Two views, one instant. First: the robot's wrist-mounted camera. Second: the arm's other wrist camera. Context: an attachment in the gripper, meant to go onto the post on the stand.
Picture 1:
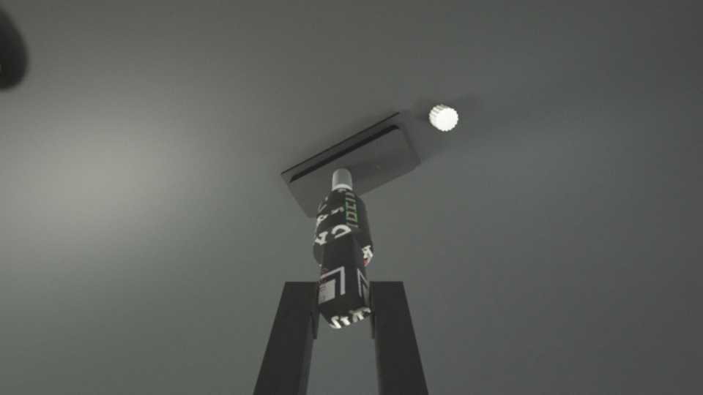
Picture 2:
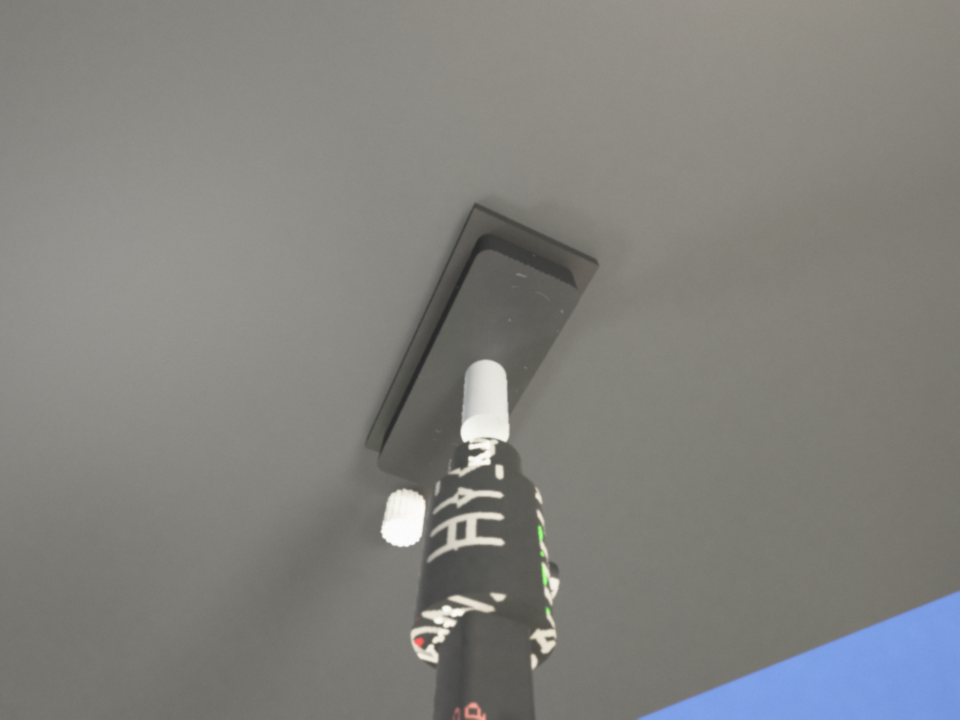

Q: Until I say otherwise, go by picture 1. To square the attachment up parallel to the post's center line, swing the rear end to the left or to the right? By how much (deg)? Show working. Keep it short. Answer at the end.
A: Leading end at (342, 201)
50 mm back along its center line: (343, 239)
If it were straight, that would be at (342, 239)
The difference has a component of 0.2 px to the right
At about 1.67 px/mm, that's 0.2 / 1.67 = 0.1 mm
Its rear end leans asin(0.1 / 50) = 0° that way
Answer: 0 deg
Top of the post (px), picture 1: (342, 193)
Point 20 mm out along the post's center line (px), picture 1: (342, 204)
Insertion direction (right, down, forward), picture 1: [-0.03, -0.44, 0.90]
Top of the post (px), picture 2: (484, 433)
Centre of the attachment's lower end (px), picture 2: (485, 464)
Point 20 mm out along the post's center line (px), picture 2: (484, 471)
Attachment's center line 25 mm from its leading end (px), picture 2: (484, 522)
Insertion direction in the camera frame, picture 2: [0.02, -0.51, 0.86]
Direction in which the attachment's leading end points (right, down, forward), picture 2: [0.02, -0.51, 0.86]
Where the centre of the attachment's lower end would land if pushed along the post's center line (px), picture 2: (486, 434)
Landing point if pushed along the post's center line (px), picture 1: (342, 192)

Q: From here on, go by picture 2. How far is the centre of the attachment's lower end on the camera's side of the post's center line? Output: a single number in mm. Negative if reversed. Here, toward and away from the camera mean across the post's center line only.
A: -0.5
